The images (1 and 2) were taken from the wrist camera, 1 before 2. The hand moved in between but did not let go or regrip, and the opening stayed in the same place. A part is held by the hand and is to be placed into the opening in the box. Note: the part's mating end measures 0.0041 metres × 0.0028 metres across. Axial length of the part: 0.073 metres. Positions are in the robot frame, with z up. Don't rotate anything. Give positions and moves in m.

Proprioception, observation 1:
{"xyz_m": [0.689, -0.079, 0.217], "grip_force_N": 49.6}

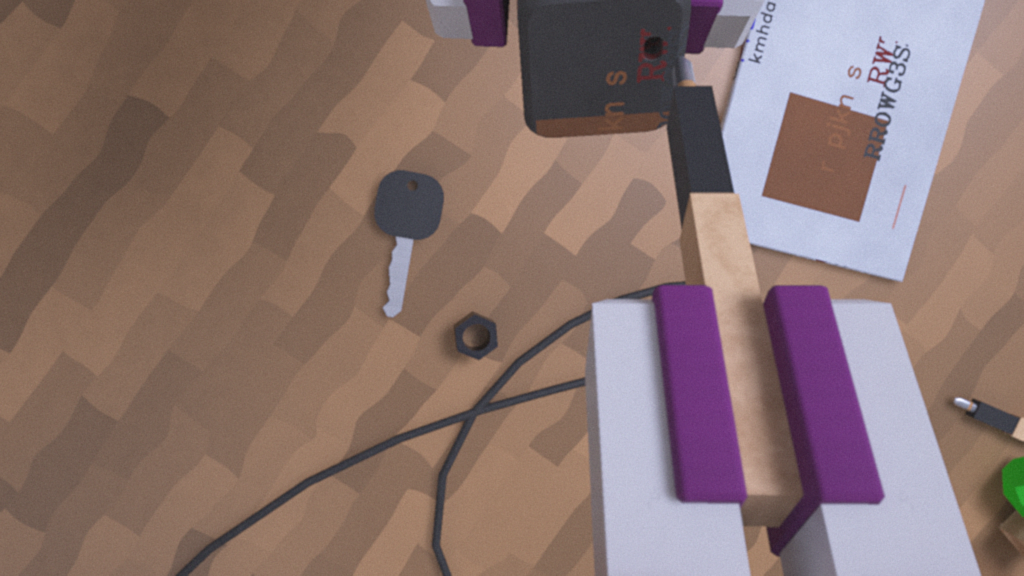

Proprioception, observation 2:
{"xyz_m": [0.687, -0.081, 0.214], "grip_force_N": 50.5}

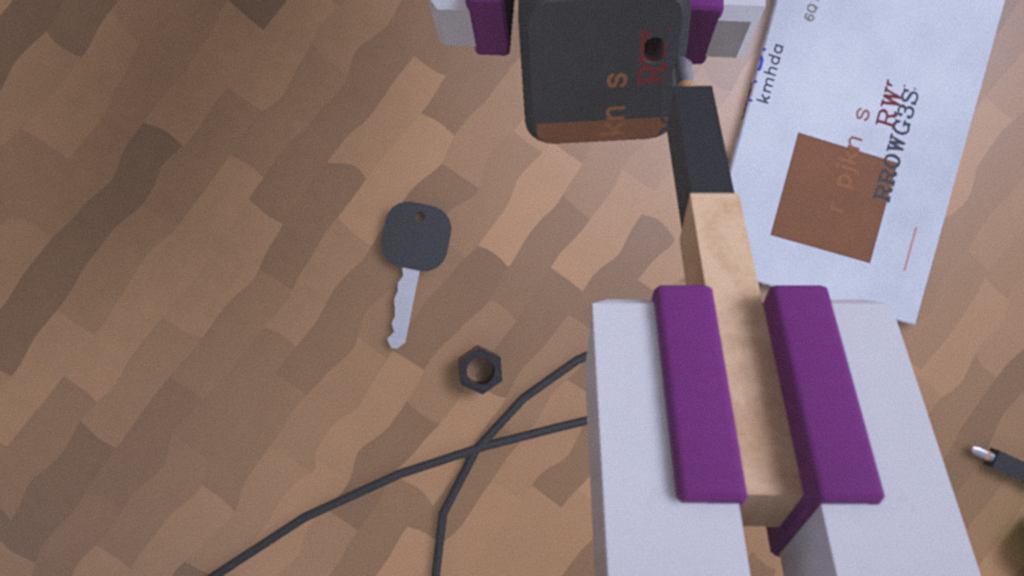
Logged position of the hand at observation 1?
[0.689, -0.079, 0.217]
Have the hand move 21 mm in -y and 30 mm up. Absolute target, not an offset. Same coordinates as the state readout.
[0.687, -0.102, 0.244]
